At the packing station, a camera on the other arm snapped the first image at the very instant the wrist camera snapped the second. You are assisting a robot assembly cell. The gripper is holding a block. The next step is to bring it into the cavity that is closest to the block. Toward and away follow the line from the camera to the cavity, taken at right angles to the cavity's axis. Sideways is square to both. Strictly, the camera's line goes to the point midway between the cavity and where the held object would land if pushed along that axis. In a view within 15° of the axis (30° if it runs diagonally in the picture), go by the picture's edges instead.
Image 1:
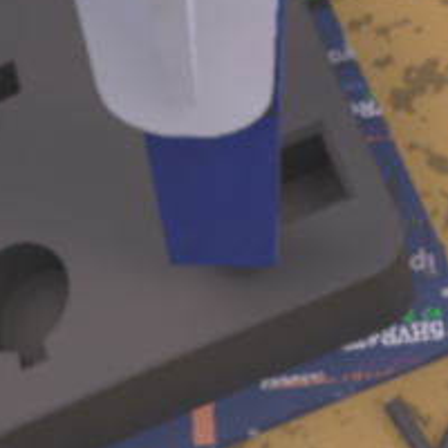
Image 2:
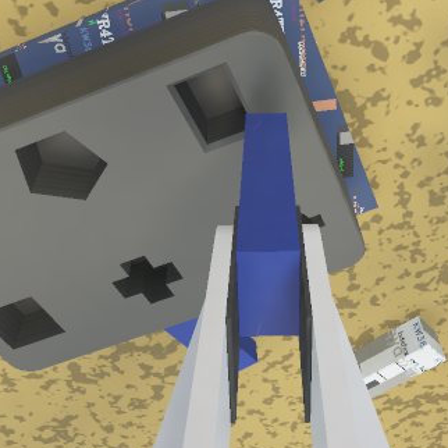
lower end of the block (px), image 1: [225, 237]
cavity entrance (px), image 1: [276, 182]
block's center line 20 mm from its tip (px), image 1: [219, 179]
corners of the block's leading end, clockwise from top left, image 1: [175, 208], [279, 210], [276, 267], [170, 265]
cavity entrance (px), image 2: [215, 109]
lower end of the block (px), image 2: [266, 143]
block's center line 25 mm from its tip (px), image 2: [267, 187]
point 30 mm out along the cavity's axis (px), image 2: [216, 176]
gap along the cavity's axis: 7.8 mm
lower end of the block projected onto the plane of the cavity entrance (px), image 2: [264, 128]
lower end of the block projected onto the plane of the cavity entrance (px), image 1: [235, 254]

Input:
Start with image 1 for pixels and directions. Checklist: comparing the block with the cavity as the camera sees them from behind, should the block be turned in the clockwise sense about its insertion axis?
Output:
No

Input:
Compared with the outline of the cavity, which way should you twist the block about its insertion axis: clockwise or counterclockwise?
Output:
Twist it counterclockwise.

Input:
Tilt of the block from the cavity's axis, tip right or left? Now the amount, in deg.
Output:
11.7° left

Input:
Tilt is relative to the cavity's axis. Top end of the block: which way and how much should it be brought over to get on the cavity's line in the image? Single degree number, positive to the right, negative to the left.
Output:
-11.7°

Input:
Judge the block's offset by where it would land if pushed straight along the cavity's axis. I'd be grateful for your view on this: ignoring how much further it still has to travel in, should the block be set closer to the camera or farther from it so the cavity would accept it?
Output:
farther

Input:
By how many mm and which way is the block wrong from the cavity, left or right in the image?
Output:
12.9 mm left

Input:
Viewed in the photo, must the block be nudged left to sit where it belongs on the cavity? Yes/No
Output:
No

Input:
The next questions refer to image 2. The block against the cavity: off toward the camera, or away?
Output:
away

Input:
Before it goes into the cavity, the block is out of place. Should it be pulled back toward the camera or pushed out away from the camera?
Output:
Pulled back
